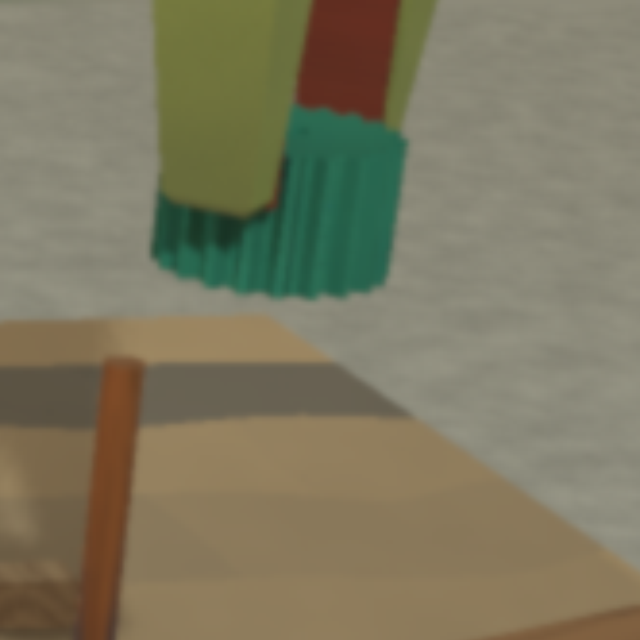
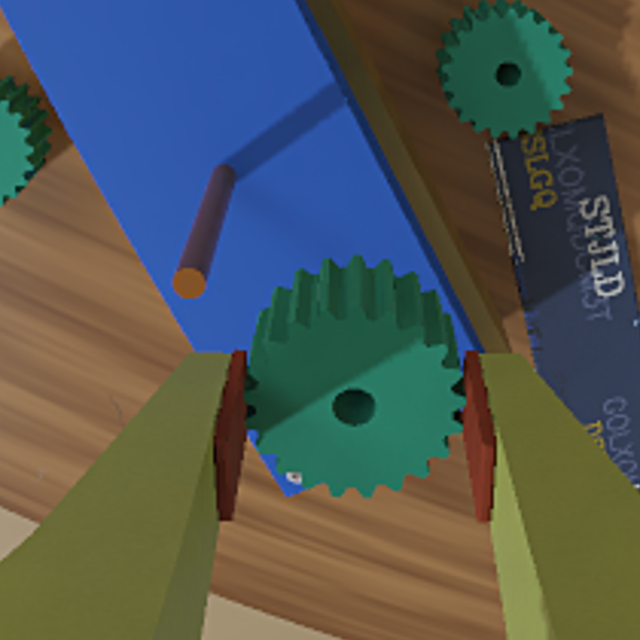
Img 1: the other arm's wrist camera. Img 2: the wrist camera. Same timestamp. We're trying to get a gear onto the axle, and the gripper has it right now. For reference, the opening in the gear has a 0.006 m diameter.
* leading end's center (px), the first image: (267, 265)
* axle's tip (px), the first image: (124, 362)
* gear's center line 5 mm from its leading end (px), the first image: (272, 228)
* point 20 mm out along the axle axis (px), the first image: (140, 207)
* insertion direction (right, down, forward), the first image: [-0.04, 0.93, 0.36]
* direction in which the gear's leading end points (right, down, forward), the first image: [-0.04, 0.93, 0.38]
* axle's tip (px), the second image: (189, 283)
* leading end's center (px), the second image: (354, 347)
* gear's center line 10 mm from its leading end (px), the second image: (354, 379)
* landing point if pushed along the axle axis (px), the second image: (353, 323)
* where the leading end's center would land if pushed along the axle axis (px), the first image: (259, 329)

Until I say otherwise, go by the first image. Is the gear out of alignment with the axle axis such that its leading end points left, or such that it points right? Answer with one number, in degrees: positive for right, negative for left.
0

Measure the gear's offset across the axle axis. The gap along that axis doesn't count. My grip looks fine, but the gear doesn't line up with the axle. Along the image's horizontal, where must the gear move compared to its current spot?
To the left of it.

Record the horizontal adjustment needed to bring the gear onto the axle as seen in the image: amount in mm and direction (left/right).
16.6 mm left

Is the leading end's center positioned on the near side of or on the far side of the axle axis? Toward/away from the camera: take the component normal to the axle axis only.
far side

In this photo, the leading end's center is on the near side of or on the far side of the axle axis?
far side
